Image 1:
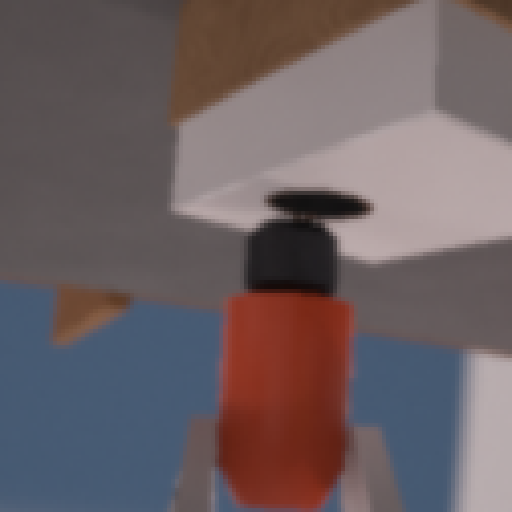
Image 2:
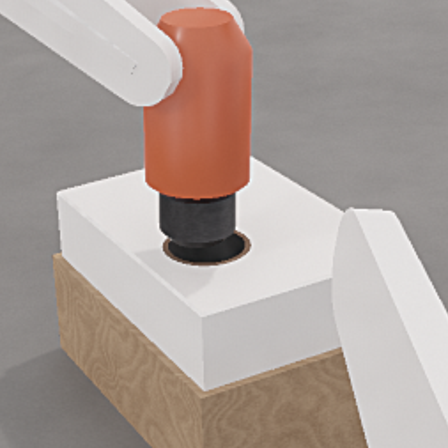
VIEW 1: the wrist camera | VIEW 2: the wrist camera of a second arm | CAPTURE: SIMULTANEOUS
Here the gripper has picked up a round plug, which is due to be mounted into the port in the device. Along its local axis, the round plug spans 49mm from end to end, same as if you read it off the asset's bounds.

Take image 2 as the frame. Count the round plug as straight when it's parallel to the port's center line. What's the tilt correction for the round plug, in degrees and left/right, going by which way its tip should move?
2° right

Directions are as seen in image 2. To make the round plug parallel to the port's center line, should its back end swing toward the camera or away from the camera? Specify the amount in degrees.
Toward, 1°

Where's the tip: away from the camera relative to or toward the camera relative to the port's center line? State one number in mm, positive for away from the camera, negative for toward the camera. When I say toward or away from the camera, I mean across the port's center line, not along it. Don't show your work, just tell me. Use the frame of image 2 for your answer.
-3.8

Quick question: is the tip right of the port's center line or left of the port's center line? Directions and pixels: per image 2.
Left

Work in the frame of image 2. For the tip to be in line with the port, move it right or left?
Right

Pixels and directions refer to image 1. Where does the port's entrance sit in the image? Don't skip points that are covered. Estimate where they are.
[319, 205]

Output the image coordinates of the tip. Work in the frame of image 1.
[293, 225]

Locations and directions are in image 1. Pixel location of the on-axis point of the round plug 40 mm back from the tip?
[281, 452]

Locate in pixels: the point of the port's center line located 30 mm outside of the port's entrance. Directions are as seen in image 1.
[306, 372]

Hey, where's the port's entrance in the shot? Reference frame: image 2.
[206, 245]

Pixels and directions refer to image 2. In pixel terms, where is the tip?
[197, 236]

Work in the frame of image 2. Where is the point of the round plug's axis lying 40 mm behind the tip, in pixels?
[196, 61]

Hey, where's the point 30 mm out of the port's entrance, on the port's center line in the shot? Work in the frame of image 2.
[201, 120]

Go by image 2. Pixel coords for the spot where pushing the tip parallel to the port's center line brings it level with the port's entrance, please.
[198, 253]

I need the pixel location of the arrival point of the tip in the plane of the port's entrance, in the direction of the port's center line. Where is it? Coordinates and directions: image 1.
[295, 203]
